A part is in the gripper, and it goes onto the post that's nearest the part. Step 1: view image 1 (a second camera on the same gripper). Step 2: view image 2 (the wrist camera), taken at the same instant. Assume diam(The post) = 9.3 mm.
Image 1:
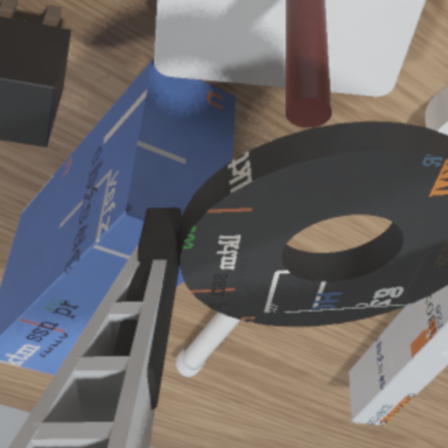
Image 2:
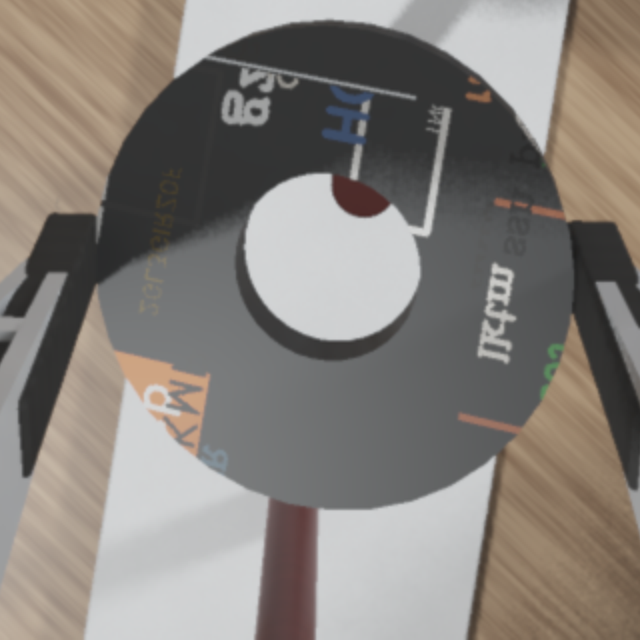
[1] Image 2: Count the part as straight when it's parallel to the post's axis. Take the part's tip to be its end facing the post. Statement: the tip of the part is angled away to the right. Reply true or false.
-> true
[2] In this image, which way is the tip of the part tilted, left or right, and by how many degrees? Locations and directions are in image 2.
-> Right, 7 degrees
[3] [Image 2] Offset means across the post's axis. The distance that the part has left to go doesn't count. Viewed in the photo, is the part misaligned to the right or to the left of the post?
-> Left
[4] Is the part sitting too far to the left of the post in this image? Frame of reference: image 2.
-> Yes
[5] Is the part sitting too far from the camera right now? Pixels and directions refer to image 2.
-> Yes
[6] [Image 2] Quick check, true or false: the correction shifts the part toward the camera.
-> True
